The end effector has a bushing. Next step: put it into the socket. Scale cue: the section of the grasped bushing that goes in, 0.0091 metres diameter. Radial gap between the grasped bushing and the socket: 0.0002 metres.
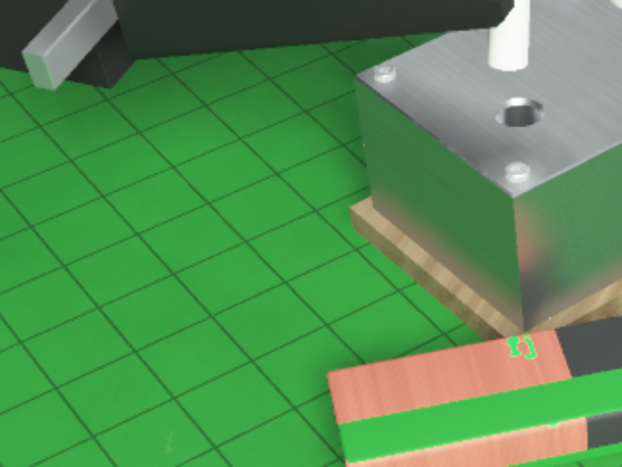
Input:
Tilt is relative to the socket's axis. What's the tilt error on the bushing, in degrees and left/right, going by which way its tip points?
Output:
6° left
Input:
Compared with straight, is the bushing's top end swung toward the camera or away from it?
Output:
The top end is swung away from the camera.
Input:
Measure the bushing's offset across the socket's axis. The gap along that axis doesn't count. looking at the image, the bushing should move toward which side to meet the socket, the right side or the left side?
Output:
the right side
